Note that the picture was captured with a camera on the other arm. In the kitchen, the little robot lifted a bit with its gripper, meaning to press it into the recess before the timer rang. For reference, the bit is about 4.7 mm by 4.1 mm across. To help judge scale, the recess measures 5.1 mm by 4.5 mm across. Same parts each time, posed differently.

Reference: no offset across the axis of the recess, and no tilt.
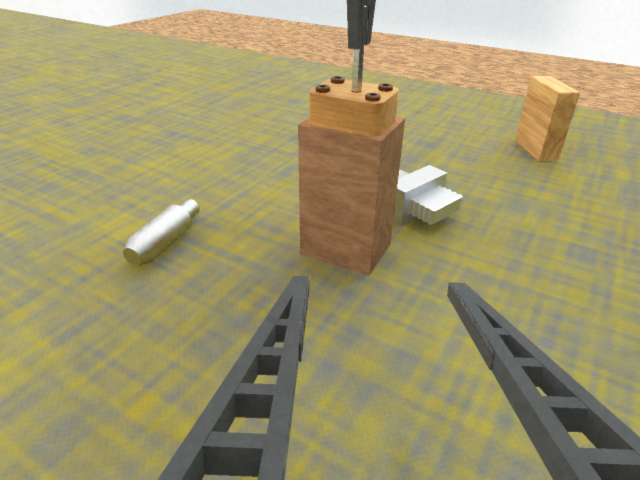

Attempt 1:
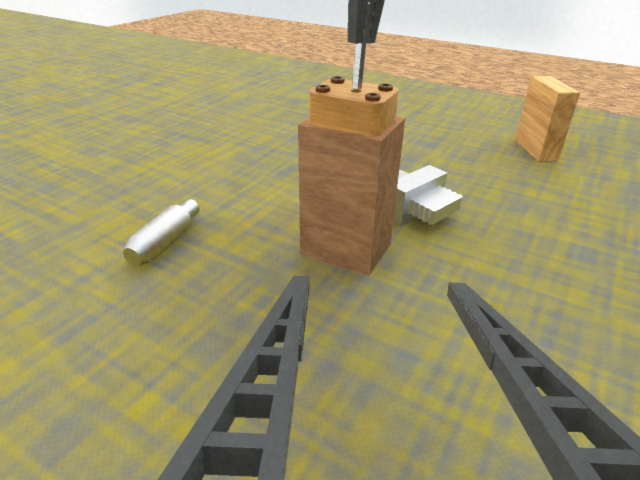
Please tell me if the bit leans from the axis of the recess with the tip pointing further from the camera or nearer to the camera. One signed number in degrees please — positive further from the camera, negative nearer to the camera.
-5
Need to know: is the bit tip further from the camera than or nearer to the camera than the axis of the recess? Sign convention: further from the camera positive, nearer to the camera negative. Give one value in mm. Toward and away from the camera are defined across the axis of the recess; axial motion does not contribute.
0.0
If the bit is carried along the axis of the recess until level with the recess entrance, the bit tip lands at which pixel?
x=356, y=91
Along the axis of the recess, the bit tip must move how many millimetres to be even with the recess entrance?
1.1 mm

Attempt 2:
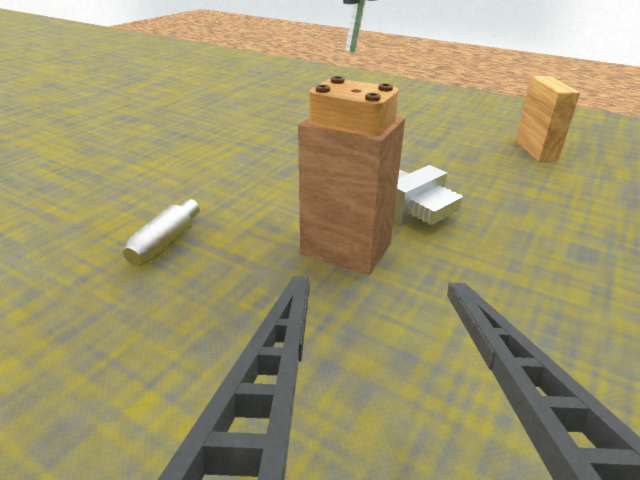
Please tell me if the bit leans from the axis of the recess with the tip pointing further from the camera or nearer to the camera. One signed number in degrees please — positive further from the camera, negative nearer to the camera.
-4
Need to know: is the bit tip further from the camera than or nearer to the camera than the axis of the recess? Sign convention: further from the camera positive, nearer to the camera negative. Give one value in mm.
-2.1
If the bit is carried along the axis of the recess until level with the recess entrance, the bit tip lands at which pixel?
x=348, y=92
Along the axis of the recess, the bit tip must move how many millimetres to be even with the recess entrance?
16.6 mm

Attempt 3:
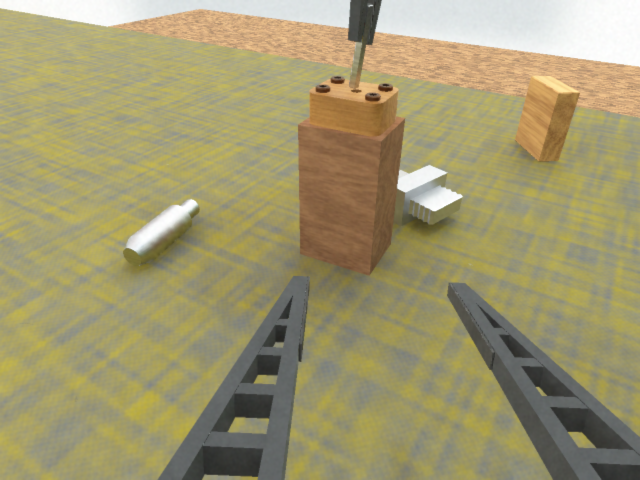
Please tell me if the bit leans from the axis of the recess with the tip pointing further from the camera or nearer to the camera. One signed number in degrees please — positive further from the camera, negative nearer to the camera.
4
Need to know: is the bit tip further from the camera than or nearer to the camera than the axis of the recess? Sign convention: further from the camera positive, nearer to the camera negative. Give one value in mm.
2.5
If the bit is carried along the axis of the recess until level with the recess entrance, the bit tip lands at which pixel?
x=353, y=89
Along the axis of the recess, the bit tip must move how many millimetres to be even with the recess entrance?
1.1 mm
